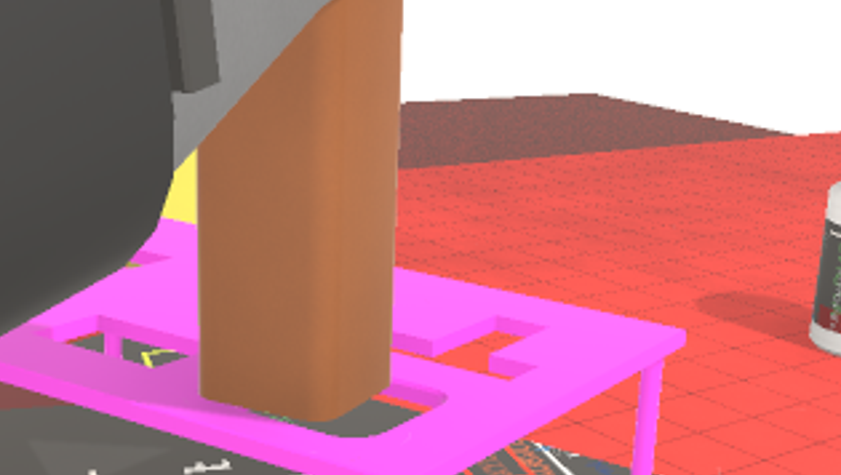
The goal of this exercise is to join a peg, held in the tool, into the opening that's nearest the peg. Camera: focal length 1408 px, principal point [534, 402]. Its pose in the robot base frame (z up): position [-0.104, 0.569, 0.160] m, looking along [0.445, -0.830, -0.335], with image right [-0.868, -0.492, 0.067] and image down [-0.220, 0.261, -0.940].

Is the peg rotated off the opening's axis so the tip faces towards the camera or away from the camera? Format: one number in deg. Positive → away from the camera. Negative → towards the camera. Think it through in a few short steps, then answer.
If it were straight, the peg would be seen about 71° from end-on
It's seen about 71° from end-on
Its top leans 71 - 71 = 0°
So: 0

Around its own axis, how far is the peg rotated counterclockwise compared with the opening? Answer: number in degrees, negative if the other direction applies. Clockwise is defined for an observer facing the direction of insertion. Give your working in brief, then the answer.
Across its tip, its midline runs from [232, 374] to [364, 401]
Matched to the opening, that would run from [238, 372] to [358, 404]
So it's rolled about 8° counterclockwise
So: 8

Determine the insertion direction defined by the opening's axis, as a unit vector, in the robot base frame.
[0.00, 0.00, -1.00]

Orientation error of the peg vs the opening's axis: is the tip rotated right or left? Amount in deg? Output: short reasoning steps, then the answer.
Tip at [297, 388]
50 mm back along its center line: [299, 127]
If it were straight, that would be at [299, 127]
The difference has a component of 0.0 px left
At about 5.6 px/mm, that's 0.0 / 5.6 = 0.0 mm
Its top leans asin(0.0 / 50) = 0° that way
So: 0°

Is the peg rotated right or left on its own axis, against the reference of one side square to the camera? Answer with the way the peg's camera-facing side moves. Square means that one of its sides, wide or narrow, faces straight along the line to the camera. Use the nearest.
left

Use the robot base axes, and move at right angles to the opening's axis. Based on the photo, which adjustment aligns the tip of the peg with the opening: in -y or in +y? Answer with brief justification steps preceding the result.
Move right ≈ 8.5 mm, along [-0.79, -0.61, 0.00]
Move away from the camera ≈ -2.0 mm, along [0.61, -0.79, 0.00]
y: 8.5 × -0.61 + -2.0 × -0.79 = -3.6 mm
So: -y

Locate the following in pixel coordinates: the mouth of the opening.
[341, 398]

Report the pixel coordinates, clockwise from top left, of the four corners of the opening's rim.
[220, 402], [325, 361], [456, 395], [359, 441]

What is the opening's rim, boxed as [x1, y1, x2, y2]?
[220, 361, 456, 441]

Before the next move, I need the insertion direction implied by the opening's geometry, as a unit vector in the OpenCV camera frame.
[-0.07, 0.94, 0.34]

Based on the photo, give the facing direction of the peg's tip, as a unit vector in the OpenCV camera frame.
[-0.07, 0.94, 0.34]

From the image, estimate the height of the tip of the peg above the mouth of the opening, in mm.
1.3 mm

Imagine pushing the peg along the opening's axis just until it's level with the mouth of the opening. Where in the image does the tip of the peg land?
[297, 394]
